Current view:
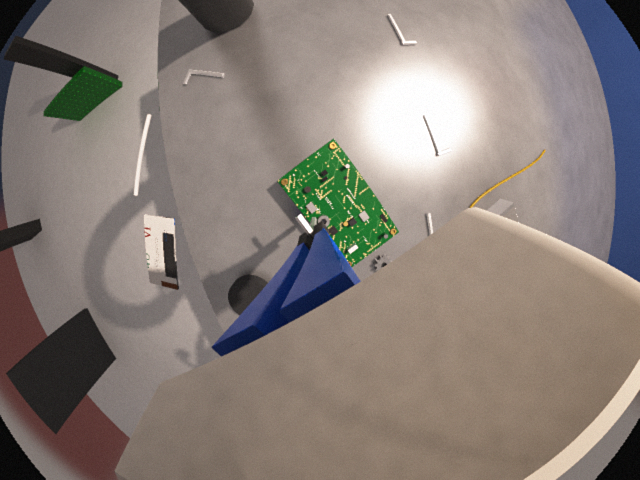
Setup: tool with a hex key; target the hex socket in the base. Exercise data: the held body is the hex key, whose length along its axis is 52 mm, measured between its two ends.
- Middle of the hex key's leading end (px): (313, 219)
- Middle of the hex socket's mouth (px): (323, 221)
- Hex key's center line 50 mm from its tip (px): (312, 235)
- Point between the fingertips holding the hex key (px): (313, 233)
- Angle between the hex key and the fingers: 1.0 degrees
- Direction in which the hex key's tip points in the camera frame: [0.00, -0.29, 0.96]
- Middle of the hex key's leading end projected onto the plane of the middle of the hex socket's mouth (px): (313, 219)

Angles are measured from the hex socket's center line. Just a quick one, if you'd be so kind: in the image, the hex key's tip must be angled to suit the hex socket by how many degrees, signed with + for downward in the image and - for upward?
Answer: +3.2°

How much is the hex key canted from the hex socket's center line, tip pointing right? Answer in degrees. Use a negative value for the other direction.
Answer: 2.4

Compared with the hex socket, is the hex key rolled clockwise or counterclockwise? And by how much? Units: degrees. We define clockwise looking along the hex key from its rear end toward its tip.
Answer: Can't tell exactly from this view: probably between 27.0 degrees clockwise and 14.0 degrees counterclockwise. A closer look or another angle would help.

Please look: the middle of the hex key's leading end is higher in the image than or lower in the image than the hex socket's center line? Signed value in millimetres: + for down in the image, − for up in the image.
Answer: -3

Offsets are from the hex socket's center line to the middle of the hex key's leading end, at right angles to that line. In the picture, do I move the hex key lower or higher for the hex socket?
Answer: Move it lower in the picture.
